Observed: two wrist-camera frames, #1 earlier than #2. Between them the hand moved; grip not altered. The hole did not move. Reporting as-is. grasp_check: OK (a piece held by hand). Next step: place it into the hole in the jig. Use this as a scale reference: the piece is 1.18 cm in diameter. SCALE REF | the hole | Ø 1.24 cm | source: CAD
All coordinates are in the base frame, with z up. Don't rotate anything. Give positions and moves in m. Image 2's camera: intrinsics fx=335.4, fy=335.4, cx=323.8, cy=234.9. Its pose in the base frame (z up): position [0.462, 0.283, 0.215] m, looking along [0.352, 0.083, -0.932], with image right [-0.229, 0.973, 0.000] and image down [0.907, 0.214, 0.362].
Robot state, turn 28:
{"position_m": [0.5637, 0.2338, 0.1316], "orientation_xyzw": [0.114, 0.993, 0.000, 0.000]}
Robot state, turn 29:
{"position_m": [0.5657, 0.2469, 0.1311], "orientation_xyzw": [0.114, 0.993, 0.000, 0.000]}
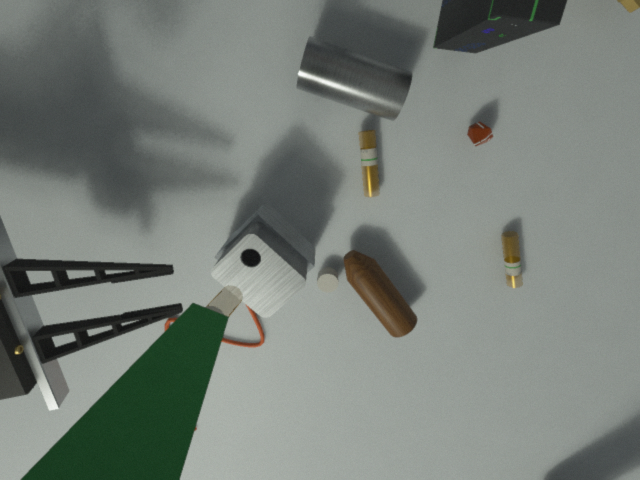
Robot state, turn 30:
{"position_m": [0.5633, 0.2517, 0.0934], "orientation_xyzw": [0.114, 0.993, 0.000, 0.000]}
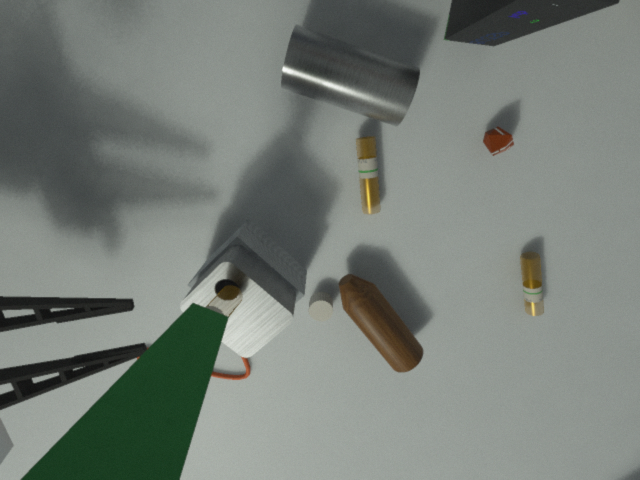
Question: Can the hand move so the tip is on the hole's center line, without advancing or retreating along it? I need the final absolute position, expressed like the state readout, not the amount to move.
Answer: [0.5628, 0.2478, 0.0934]
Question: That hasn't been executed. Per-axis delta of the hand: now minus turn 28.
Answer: [-0.0004, 0.0179, -0.0382]
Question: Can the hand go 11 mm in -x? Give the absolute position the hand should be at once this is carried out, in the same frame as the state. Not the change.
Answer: [0.5523, 0.2517, 0.0934]
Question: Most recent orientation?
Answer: [0.114, 0.993, 0.000, 0.000]
